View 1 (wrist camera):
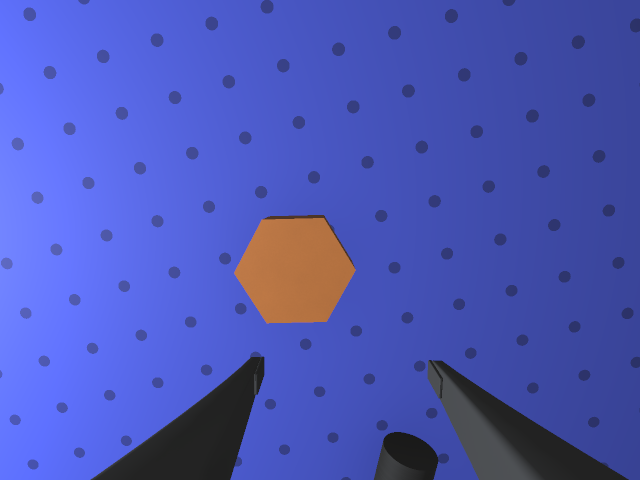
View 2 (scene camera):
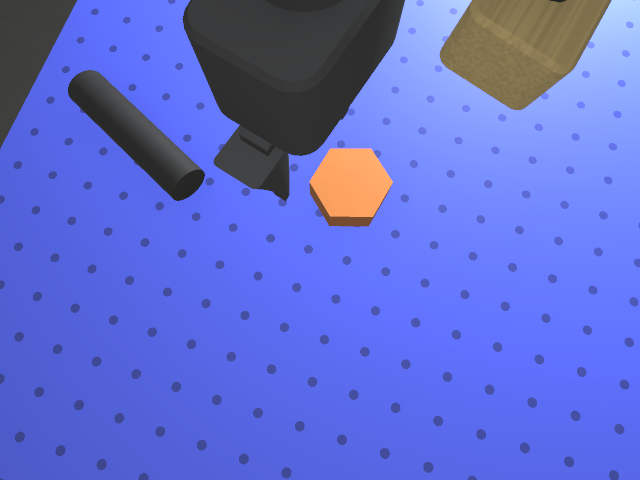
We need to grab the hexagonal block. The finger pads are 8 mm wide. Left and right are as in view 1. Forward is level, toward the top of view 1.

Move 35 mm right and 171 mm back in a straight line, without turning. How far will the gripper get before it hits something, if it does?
All the way
